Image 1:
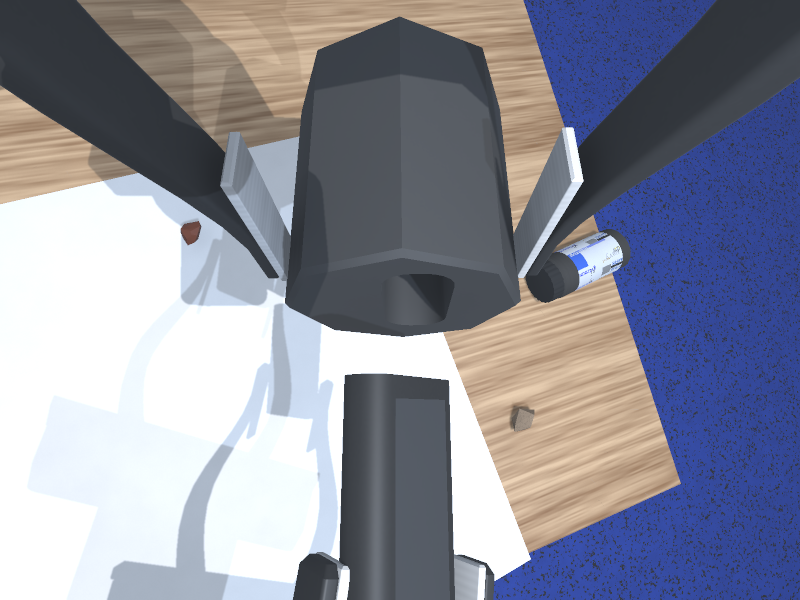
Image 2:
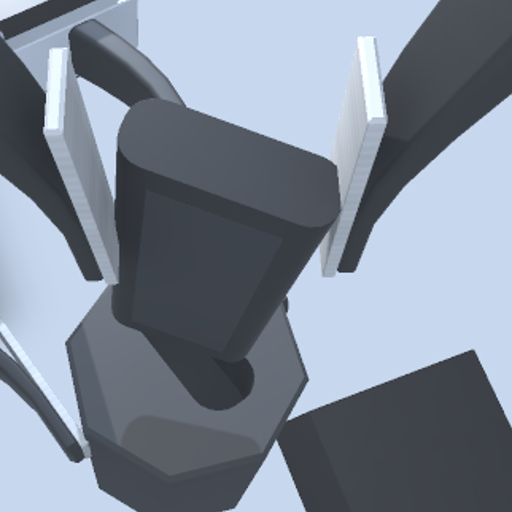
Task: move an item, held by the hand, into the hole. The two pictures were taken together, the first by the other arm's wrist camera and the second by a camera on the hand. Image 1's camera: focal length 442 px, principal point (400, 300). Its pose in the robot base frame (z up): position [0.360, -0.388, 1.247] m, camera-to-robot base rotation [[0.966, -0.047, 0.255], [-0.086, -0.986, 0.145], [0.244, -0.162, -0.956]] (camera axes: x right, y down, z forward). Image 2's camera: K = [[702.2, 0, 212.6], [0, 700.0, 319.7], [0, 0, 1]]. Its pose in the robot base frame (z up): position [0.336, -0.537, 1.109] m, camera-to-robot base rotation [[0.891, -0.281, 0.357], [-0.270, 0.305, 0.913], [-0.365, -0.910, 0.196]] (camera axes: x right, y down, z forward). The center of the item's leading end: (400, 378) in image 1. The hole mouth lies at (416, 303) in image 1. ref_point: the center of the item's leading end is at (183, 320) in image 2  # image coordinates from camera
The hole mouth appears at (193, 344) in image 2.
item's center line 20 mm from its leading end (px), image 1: (401, 466)
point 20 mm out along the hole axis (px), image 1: (418, 381)
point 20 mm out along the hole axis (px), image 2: (198, 309)
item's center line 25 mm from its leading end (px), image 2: (197, 276)
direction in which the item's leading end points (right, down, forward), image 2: [-0.15, 0.34, 0.93]
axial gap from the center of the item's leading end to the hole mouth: 19 mm
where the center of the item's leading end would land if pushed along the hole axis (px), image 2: (179, 352)
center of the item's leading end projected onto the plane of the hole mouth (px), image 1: (400, 303)

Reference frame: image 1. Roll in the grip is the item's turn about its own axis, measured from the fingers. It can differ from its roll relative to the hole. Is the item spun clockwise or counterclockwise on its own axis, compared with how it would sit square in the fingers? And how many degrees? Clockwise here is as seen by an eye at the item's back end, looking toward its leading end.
19 degrees clockwise

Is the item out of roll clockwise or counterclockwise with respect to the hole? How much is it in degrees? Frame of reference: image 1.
35 degrees counterclockwise

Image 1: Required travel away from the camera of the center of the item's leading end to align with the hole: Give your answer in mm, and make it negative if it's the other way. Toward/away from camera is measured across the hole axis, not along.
0

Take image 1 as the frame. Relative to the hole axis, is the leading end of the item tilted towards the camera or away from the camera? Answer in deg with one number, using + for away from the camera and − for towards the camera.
-6

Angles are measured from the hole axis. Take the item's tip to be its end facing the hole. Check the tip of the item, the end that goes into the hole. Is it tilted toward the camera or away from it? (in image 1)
Toward the camera

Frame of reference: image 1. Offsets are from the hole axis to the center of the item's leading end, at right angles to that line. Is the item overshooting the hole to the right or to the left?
left

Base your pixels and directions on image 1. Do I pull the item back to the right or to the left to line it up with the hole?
right

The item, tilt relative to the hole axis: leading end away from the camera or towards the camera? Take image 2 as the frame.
away

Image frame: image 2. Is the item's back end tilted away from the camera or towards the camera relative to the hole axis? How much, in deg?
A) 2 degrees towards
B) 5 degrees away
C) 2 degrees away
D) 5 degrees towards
D
